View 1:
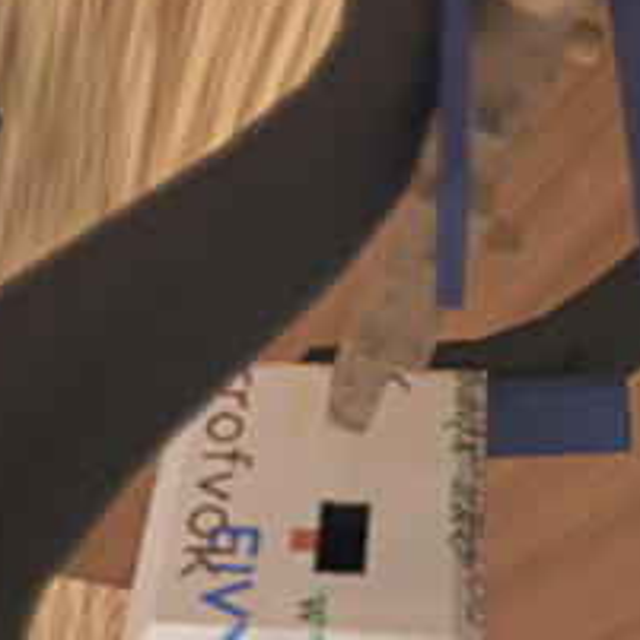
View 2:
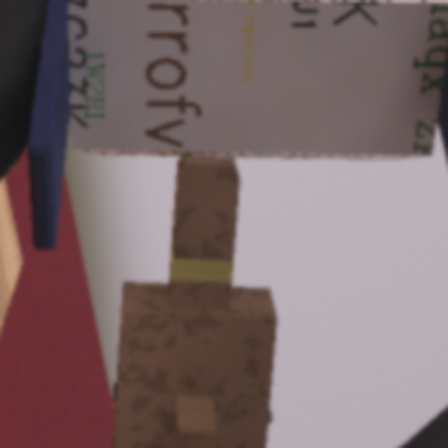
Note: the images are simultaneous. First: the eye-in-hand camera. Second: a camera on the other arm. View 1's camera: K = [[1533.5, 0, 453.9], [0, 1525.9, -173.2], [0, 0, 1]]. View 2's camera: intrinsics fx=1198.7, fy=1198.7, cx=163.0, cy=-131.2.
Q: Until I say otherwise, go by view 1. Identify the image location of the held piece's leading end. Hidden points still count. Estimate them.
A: [345, 407]
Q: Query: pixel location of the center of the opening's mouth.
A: [342, 537]
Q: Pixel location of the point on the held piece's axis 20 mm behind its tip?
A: [419, 233]
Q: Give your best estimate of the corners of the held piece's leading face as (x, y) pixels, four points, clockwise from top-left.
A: [332, 381], [364, 389], [359, 433], [326, 425]
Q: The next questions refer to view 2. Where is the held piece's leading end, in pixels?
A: [209, 158]
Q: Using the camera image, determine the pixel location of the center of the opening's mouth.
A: [288, 94]
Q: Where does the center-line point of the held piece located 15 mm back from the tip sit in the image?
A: [197, 315]
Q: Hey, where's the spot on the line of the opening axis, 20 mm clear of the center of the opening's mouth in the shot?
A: [275, 273]
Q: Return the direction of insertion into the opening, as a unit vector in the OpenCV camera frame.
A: [0.02, -0.91, -0.41]
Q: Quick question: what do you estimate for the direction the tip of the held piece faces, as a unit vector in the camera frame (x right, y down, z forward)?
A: [0.07, -0.99, -0.15]
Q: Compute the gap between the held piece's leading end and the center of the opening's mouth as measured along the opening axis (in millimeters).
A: 7
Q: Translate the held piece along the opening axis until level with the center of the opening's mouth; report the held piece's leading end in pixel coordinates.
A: [211, 91]
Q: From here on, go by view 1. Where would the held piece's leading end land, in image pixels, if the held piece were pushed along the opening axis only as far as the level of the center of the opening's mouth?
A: [346, 462]
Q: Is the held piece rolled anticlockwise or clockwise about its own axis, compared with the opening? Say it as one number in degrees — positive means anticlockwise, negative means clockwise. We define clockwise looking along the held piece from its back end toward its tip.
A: -2
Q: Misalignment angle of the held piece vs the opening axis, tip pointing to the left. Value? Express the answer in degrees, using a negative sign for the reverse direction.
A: 16
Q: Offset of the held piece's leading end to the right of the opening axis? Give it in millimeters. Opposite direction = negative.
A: 0
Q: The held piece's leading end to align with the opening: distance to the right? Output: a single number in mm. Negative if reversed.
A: 0
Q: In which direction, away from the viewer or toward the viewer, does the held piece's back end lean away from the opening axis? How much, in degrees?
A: 1° away
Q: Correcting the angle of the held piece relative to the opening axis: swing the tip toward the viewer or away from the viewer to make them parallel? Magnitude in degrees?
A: 1° away
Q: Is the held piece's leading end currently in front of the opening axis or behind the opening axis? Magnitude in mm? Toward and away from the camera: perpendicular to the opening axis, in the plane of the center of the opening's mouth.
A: 7 mm behind
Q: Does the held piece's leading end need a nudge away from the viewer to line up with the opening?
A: No
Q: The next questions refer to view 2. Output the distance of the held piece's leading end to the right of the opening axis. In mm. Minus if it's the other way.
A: -7
